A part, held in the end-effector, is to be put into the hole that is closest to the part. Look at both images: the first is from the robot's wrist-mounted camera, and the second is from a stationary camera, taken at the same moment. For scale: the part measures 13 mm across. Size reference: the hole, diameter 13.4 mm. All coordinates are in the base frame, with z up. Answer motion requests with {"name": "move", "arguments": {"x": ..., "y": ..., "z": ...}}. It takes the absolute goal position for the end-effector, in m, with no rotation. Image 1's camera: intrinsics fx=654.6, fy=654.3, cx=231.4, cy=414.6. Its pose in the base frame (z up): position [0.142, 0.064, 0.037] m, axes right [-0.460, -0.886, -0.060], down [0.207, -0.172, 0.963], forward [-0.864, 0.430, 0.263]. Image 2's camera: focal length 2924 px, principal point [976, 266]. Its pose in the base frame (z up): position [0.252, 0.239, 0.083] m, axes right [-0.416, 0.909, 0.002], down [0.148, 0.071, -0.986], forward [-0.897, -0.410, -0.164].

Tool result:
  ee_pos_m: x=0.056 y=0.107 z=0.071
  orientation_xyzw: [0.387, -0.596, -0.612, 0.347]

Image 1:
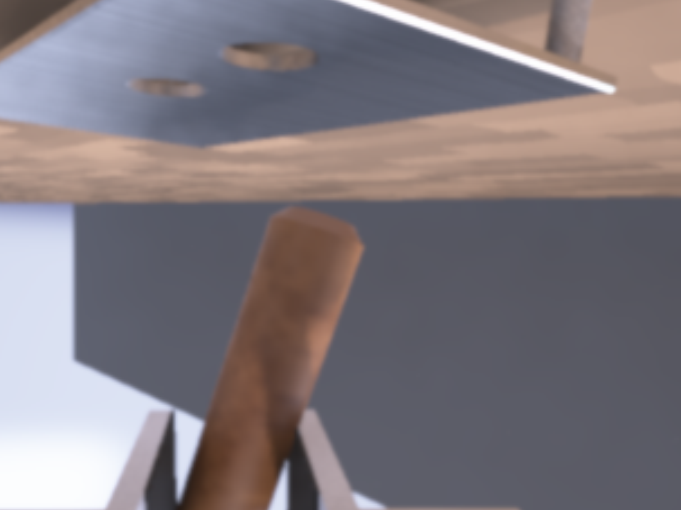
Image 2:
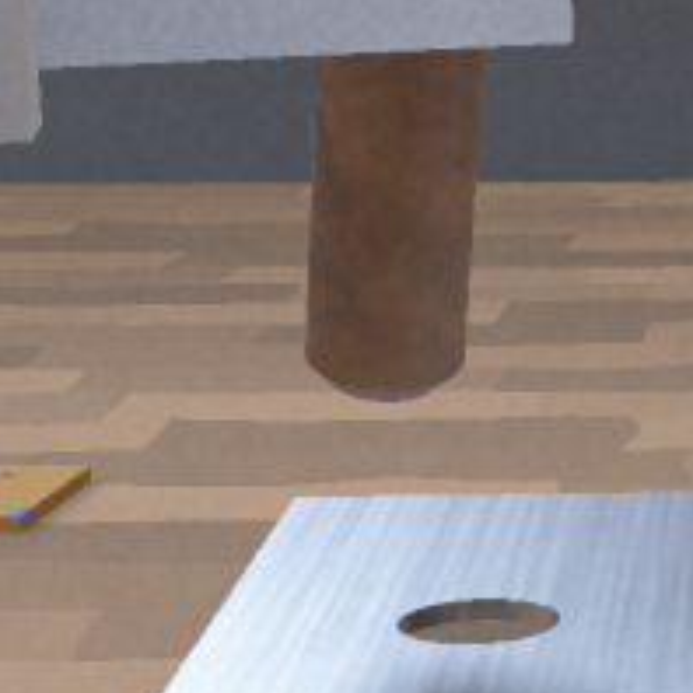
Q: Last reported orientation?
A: [0.387, -0.596, -0.612, 0.347]
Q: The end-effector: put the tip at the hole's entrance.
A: {"name": "move", "arguments": {"x": 0.056, "y": 0.116, "z": 0.051}}
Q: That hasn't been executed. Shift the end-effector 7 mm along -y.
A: {"name": "move", "arguments": {"x": 0.056, "y": 0.100, "z": 0.071}}
